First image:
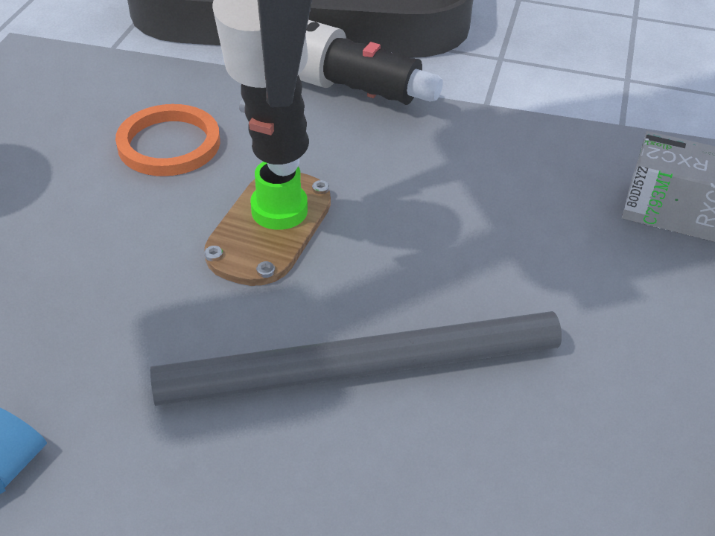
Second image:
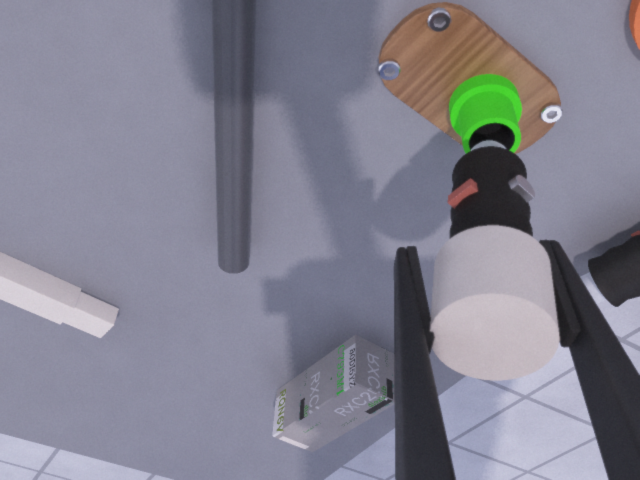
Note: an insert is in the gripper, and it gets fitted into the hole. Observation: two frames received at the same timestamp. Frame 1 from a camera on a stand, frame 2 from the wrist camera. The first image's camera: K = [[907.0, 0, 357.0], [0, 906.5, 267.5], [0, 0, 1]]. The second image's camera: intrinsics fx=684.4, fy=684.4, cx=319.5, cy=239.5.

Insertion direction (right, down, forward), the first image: [-0.02, 0.70, 0.71]
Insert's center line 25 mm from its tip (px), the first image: (274, 108)
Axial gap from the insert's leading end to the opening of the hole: 3 mm
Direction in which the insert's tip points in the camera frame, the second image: [0.17, -0.63, 0.76]
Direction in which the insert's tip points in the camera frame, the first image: [0.05, 0.58, 0.81]
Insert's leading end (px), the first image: (284, 166)
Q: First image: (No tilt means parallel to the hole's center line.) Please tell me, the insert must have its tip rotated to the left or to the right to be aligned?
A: To the left.
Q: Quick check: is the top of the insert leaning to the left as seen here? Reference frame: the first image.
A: Yes.
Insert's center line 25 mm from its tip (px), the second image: (489, 213)
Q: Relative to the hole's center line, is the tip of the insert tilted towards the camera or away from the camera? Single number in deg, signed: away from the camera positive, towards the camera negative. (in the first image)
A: 9
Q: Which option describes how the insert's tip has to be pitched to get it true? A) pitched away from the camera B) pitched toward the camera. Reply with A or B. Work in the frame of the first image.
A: B
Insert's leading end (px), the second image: (488, 154)
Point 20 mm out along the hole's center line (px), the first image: (274, 120)
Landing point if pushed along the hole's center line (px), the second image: (487, 147)
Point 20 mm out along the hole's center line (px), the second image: (503, 194)
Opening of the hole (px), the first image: (277, 172)
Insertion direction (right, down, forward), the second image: [0.04, -0.72, 0.69]
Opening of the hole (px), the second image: (491, 141)
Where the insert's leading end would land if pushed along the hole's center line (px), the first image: (284, 172)
